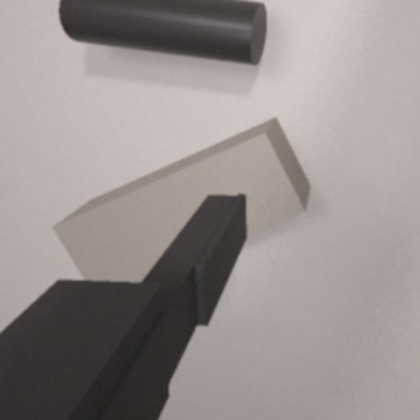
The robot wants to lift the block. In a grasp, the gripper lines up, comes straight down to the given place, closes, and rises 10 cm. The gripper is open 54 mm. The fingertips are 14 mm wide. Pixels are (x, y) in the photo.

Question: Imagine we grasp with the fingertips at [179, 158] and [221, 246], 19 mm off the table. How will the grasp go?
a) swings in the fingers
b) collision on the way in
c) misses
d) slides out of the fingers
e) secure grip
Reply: e
